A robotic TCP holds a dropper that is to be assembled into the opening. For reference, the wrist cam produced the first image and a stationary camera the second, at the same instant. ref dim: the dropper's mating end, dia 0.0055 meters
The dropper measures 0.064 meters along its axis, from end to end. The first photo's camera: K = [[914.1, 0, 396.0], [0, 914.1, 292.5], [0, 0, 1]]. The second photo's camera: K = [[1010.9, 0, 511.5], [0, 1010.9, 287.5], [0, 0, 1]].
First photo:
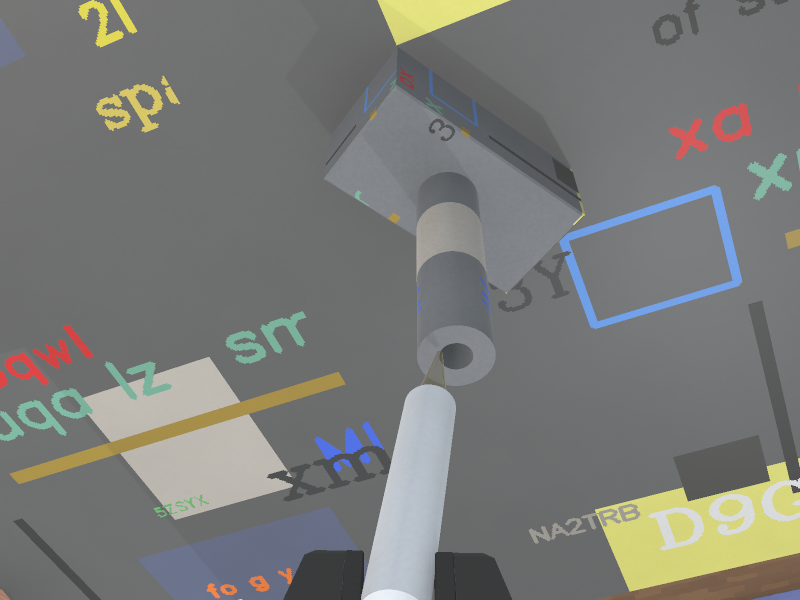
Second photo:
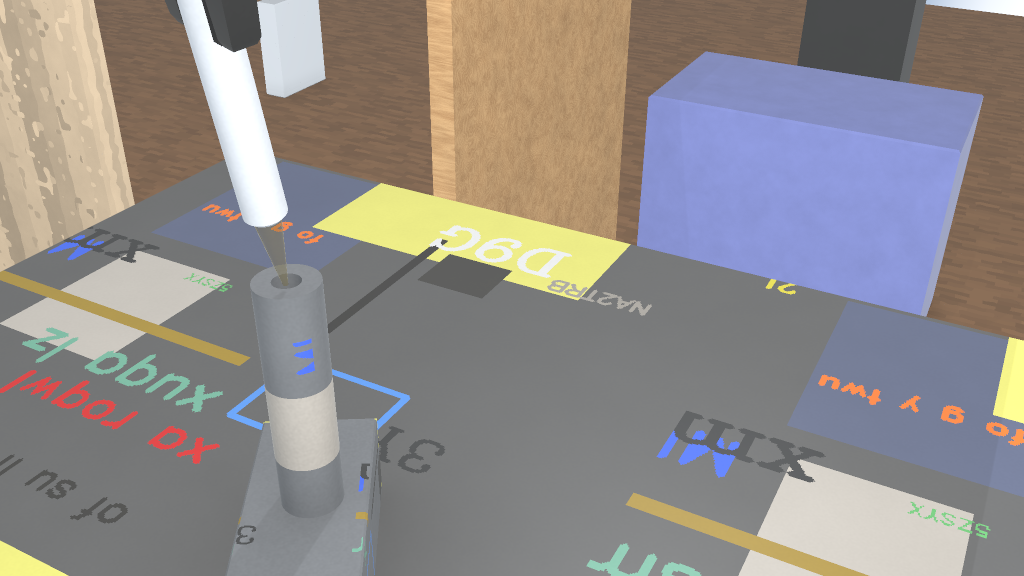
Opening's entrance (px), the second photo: (286,281)
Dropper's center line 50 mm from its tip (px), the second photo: (220,53)
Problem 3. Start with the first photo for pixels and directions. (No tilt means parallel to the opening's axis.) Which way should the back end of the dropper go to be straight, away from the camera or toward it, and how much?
Away from the camera, 10.7 degrees.
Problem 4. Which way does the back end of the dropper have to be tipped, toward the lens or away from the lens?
Away from the lens
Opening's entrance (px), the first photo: (456,356)
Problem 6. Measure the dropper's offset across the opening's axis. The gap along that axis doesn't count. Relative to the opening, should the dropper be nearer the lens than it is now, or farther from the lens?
Farther
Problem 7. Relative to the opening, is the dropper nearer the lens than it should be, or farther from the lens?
Nearer
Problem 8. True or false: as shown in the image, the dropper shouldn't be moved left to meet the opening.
True
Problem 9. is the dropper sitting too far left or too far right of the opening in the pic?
too far left
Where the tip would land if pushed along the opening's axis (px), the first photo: (439,348)
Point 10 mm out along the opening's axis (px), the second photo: (280,236)
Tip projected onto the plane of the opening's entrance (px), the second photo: (286,289)
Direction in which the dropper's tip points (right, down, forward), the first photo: [0.13, -0.43, 0.90]
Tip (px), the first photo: (439,353)
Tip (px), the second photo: (285,284)
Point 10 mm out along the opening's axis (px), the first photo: (458,394)
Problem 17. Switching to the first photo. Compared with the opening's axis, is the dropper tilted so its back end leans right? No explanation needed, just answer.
No
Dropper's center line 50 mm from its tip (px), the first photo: (406,542)
